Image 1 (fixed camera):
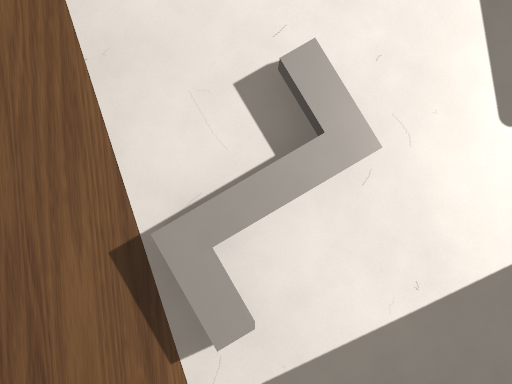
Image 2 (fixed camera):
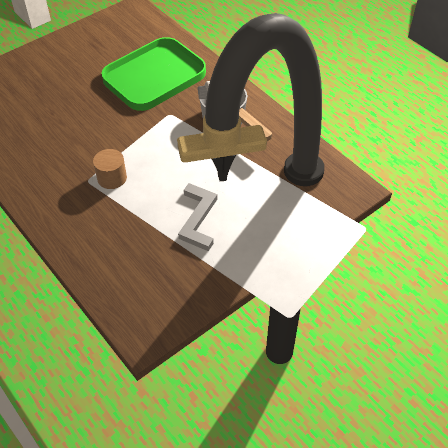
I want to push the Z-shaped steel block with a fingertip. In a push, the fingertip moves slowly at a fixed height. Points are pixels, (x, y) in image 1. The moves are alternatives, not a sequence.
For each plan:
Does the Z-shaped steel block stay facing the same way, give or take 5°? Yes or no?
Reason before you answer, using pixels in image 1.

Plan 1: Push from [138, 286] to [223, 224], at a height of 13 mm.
Center of mass: [267, 191]
Looking along the push, its line passes 1 mm right of the center of mass.
That leaves almost no lever to turn it.
Answer: Yes

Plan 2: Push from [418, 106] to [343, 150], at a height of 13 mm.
Center of mass: [267, 191]
Looking along the push, its line passes 2 mm left of the center of mass.
That leaves almost no lever to turn it.
Answer: Yes

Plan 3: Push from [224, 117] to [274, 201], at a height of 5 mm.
Center of mass: [267, 191]
Looking along the push, its line passes 1 mm left of the center of mass.
That leaves almost no lever to turn it.
Answer: Yes
